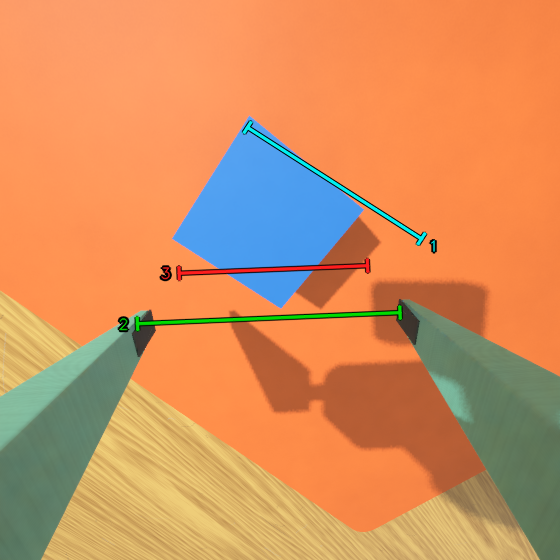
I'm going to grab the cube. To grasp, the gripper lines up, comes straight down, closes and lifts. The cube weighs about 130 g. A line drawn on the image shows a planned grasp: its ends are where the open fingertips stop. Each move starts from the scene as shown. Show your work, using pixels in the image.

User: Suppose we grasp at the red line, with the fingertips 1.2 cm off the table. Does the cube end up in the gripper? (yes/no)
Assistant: Open fingertips: (179, 273) and (367, 265)
Way in: clear.
The fingers overlap it by 4.0 cm from their tips.
They meet a corner or a slope.
That's too steep for friction to hold.
Answer: no

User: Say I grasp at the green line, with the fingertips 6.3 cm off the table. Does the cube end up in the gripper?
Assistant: Open fingertips: (137, 323) and (399, 312)
Way in: clear.
Between the pads: nothing. They close 1.1 cm short of it.
Answer: No.
